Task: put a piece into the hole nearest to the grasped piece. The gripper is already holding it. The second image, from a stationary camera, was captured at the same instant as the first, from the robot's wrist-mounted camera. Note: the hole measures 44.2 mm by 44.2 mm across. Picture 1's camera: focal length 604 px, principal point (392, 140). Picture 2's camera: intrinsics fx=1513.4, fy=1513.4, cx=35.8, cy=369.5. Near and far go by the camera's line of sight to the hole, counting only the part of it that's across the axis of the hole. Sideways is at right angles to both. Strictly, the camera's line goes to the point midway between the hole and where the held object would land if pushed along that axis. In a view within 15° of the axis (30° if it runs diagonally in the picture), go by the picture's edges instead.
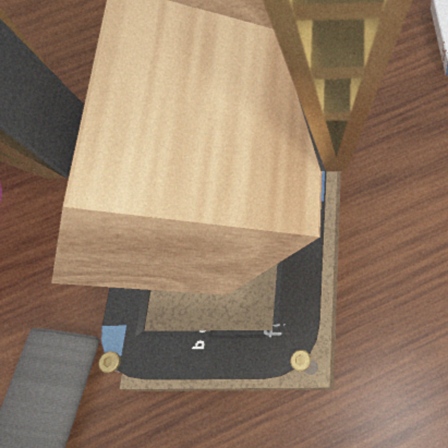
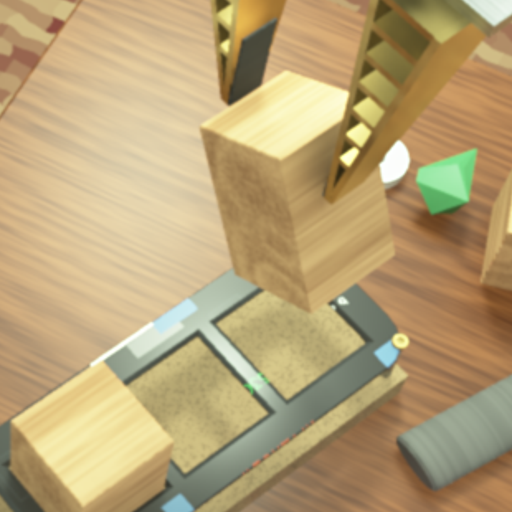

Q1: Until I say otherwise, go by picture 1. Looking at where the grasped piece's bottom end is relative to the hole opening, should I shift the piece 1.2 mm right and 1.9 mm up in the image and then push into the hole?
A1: Not yet. That move goes the wrong way. Tilt the piece's rear end 29.0° left, pivoting on its leading end. Move the piece 1.2 mm right and 1.9 mm down in the image. Then guide it straight in.

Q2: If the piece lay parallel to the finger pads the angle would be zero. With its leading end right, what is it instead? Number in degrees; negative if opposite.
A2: -29.0
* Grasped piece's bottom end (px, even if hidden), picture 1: (156, 210)
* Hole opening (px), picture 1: (214, 265)
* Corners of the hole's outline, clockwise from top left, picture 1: (162, 207), (281, 206), (271, 329), (142, 330)
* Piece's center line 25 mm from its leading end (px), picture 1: (173, 182)
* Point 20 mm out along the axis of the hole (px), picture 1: (197, 251)
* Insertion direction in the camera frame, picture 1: [0.01, 0.43, 0.90]
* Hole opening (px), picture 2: (291, 331)
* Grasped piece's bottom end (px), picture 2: (313, 265)
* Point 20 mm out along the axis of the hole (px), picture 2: (299, 307)
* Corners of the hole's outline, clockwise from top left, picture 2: (215, 322), (295, 267), (367, 340), (287, 398)
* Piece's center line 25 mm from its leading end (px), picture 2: (303, 212)
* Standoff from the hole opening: 55.2 mm
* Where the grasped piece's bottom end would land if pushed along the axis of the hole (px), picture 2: (289, 336)
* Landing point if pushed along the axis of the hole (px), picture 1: (212, 260)
